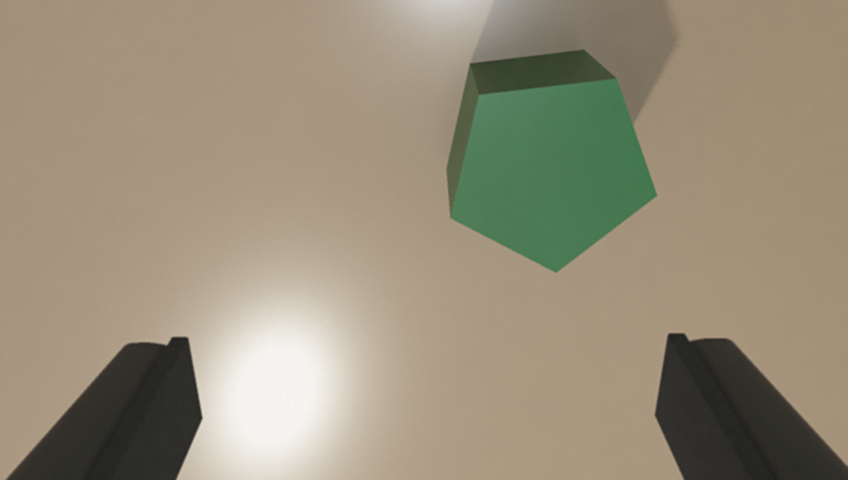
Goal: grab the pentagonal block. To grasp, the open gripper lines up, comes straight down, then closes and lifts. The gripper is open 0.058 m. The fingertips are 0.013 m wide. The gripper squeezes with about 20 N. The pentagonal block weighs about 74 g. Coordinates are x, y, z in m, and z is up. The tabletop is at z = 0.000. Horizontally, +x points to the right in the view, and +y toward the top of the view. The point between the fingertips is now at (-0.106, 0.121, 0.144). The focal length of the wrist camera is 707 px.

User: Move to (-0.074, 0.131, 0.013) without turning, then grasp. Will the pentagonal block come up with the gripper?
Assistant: Yes.

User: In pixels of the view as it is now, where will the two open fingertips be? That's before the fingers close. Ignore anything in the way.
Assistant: (434, 73) and (637, 71)

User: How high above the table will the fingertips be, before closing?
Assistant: 0.013 m

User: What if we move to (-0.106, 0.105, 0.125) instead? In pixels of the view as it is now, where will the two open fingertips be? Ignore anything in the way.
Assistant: (245, 386) and (609, 383)

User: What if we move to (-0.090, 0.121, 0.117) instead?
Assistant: (344, 276) and (706, 273)
